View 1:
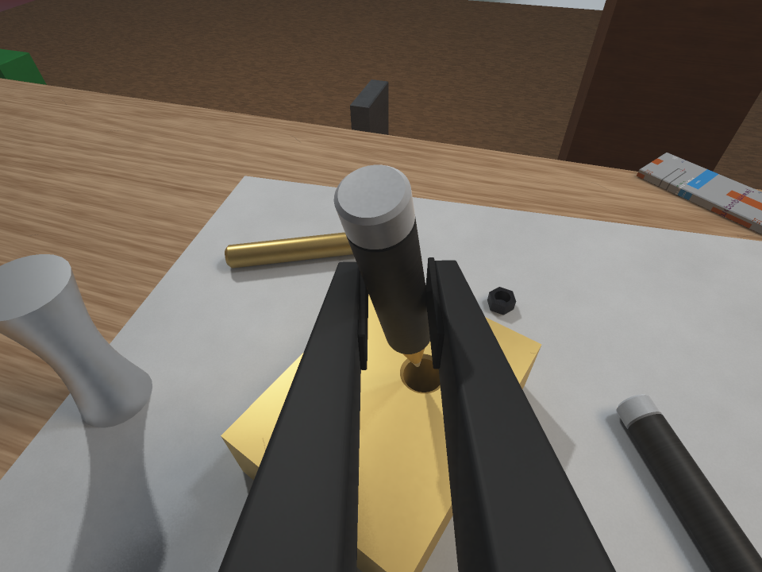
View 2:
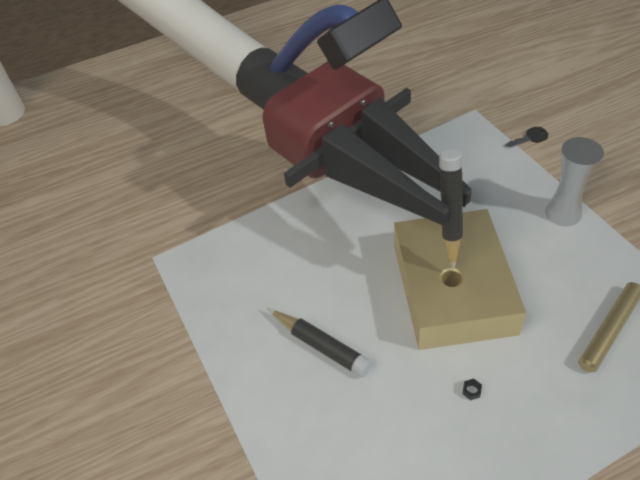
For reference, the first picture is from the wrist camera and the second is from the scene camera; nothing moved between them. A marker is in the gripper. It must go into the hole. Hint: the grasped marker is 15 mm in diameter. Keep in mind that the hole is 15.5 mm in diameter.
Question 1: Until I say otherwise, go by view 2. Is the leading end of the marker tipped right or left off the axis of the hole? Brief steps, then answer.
Leading end at (453, 268)
50 mm back along its center line: (452, 213)
If it were straight, that would be at (458, 226)
The difference has a component of 7.7 px left
At about 1.45 px/mm, that's 7.7 / 1.45 = 5.3 mm
Its rear end leans asin(5.3 / 50) = 6° that way, so its leading end points right
Answer: Right
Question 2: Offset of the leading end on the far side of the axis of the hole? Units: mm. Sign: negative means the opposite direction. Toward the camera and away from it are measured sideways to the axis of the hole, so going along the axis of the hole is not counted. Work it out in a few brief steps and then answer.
View 2: leading end at (453, 268), hole at (451, 277)
View 1: leading end at (417, 365), hole at (423, 373)
Let g be the gap along the axis, d the offset away from view 2's camera, and s the offset to the right in view 2
s ≈ 0.4 mm
In view 2 it looks 6.7 mm out along the axis: 0.58 g + 0.81 d = 6.7
In view 1 it looks 2.7 mm out along the axis: 0.54 g - 0.59 d + 0.6 s = 2.7
Solving: g = 7.6 mm, d = 2.8 mm
Answer: +2.8
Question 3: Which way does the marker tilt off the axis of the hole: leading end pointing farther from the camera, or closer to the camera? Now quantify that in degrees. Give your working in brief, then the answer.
Leading end at (453, 268)
50 mm back along its center line: (452, 213)
If it were straight, that would be at (458, 226)
The difference has a component of 13.7 px farther from the camera
At about 1.07 px/mm, that's 13.7 / 1.07 = 12.8 mm
Its rear end leans asin(12.8 / 50) = 15° that way, so its leading end points closer to the camera
Answer: Closer, 15°
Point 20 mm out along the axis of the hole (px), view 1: (426, 342)
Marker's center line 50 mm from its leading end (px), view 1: (401, 305)
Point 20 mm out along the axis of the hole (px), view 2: (453, 262)
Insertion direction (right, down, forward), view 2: [0.09, 0.62, 0.78]
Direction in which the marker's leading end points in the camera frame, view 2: [0.14, 0.81, 0.57]
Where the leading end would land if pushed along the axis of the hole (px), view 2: (452, 274)
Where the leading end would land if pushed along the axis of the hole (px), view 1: (416, 376)
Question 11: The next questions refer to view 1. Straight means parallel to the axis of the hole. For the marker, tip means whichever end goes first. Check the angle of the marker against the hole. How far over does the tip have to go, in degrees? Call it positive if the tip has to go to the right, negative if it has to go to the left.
-6°
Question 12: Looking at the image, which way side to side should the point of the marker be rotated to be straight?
Left
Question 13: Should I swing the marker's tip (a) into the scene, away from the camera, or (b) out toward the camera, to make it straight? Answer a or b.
b
